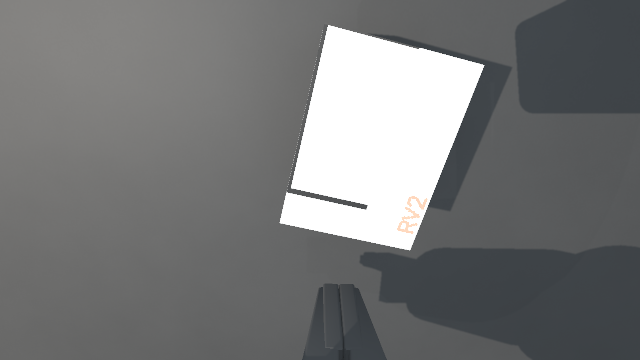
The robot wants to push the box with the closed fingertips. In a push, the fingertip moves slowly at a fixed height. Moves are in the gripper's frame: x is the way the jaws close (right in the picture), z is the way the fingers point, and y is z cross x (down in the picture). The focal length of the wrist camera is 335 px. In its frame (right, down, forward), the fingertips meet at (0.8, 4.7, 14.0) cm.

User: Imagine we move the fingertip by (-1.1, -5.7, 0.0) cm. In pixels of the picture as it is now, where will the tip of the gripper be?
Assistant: (313, 161)

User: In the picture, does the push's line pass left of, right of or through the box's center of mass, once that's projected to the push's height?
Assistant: Left of it

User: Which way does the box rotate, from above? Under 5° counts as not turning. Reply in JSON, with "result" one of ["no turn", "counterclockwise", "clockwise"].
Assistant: {"result": "clockwise"}

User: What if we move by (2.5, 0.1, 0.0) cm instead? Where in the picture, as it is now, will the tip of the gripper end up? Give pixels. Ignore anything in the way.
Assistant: (398, 293)
